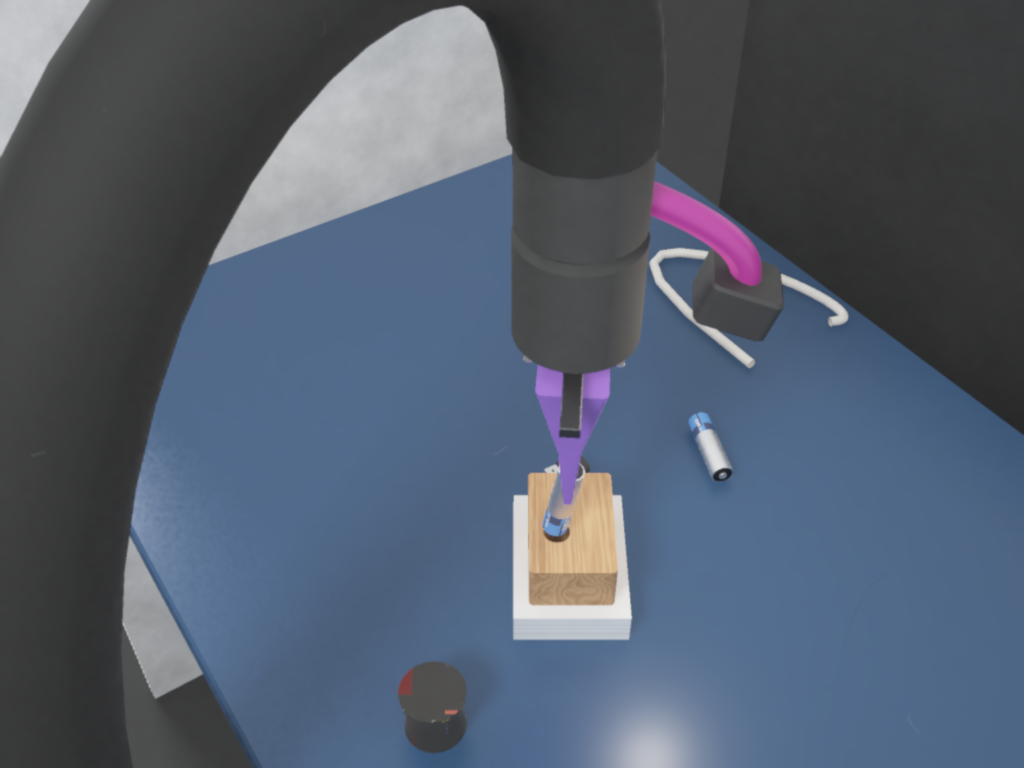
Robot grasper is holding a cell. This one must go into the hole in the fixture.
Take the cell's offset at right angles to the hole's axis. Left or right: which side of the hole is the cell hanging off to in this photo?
left
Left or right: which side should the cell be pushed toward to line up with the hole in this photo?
right
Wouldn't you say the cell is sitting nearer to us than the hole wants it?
No
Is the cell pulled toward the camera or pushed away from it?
pushed
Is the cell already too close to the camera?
No
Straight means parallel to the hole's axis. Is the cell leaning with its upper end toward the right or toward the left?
Its upper end is leaning toward the right.
